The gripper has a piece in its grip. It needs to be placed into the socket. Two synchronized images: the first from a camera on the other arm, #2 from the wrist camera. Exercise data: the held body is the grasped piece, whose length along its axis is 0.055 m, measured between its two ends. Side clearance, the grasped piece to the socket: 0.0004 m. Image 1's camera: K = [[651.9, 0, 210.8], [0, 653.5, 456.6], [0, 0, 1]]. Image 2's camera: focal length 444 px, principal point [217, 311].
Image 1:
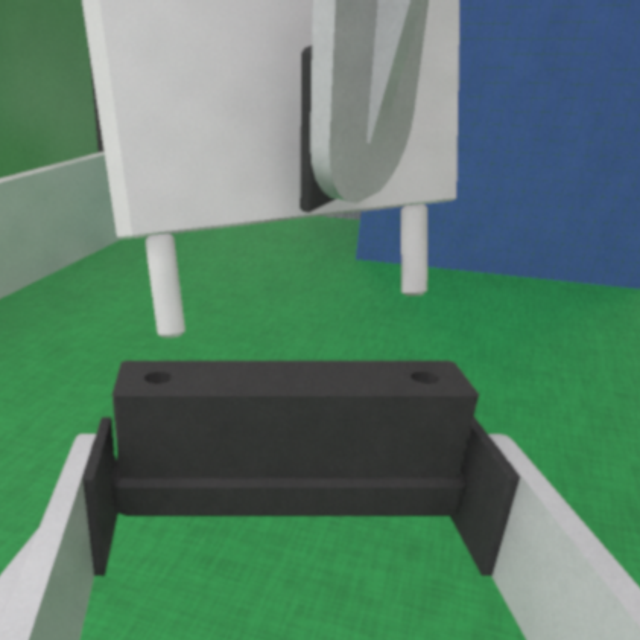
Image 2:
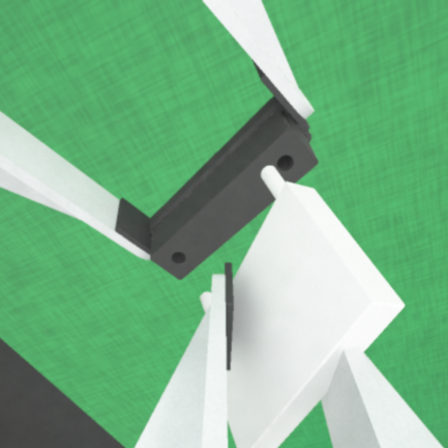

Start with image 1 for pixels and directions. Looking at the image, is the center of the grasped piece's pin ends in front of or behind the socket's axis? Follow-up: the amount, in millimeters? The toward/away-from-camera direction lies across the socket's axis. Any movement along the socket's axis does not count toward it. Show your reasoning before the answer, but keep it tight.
Image 1: leading end at [301, 313], socket at [291, 377]
Image 2: leading end at [233, 240], socket at [228, 214]
Let g be the gap along the axis, d the offset away from image 1's camera, and s the offset to the right in image 1
s ≈ 0.9 mm
In image 1 it looks 10.6 mm out along the axis: 0.91 g + 0.42 d = 10.6
In image 2 it looks 7.7 mm out along the axis: 0.52 g + 0.75 d + 0.42 s = 7.7
Solving: g = 10.5 mm, d = 2.5 mm
Final answer: Behind, 2.5 mm

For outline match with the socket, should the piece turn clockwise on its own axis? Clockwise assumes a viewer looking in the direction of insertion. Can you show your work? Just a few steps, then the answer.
Across its leading end, its midline runs from [159, 338] to [423, 292]
Matched to the socket, that would run from [153, 329] to [453, 297]
So it's rolled about 23° anticlockwise
Final answer: Yes

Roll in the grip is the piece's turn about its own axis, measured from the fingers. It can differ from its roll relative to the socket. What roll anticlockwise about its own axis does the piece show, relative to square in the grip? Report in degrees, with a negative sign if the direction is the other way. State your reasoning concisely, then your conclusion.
Across its leading end, its midline runs from [159, 338] to [423, 292]
Square in the fingers, that would run from [191, 343] to [383, 291]
So it's rolled about 22° clockwise
Final answer: -22

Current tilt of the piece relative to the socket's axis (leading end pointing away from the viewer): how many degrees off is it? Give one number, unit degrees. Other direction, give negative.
-12

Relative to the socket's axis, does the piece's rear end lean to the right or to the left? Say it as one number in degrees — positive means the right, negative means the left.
-8

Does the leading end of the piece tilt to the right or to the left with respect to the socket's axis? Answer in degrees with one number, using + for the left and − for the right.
-8

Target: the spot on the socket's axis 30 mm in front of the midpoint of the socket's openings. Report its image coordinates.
[305, 191]

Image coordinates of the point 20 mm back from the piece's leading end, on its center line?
[293, 183]

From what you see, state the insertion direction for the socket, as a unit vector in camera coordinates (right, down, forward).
[0.00, 0.85, 0.53]

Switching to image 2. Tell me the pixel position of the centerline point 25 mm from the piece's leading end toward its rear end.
[262, 298]

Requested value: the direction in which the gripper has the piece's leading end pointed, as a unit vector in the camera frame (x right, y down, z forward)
[-0.28, -0.71, 0.64]

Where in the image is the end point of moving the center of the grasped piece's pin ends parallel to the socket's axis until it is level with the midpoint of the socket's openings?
[230, 221]

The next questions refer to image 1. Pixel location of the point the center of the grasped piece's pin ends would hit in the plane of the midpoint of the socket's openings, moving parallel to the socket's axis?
[297, 371]

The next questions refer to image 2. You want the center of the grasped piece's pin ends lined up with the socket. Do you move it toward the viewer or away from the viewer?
Toward

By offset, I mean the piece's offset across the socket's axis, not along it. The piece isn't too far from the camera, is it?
Yes, it is.
